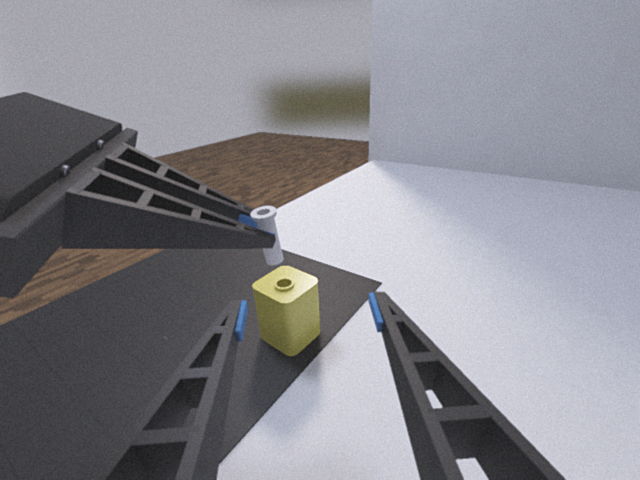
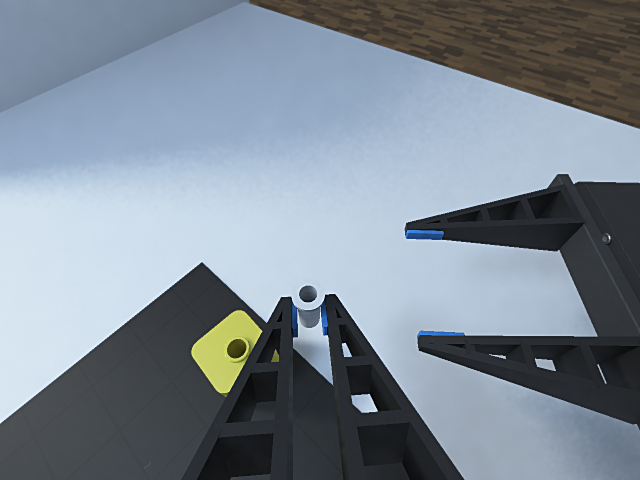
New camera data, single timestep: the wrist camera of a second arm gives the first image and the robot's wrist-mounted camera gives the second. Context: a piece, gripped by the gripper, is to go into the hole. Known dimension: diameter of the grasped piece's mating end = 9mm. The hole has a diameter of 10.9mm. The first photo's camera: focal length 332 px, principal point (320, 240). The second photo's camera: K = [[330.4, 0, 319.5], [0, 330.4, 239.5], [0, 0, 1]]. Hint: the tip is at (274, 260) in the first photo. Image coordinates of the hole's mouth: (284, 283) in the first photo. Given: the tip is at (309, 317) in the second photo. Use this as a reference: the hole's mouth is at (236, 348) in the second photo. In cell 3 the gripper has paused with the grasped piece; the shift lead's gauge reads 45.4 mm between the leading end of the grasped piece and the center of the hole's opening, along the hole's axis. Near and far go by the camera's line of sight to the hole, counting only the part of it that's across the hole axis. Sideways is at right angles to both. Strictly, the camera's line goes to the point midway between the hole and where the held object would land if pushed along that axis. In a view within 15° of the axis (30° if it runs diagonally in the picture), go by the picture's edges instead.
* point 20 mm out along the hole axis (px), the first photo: (281, 258)
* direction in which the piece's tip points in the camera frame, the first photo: [0.12, 0.84, 0.53]
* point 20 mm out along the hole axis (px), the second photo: (226, 336)
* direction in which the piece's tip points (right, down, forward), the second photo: [-0.01, 0.51, 0.86]
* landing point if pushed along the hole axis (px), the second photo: (316, 350)
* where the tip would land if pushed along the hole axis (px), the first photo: (283, 327)
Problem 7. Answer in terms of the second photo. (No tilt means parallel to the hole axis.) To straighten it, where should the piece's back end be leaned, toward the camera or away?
It should be leaned away from the camera.
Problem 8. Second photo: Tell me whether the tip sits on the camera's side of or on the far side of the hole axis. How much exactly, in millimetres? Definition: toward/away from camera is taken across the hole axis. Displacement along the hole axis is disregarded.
camera's side, 25 mm
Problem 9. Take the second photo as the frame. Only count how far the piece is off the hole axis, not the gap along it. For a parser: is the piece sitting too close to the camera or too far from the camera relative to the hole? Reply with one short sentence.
It is too close to the camera.
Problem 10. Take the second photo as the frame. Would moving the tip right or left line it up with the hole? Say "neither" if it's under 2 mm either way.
left
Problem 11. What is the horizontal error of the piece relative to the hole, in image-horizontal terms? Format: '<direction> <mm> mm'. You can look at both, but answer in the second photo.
right 37 mm
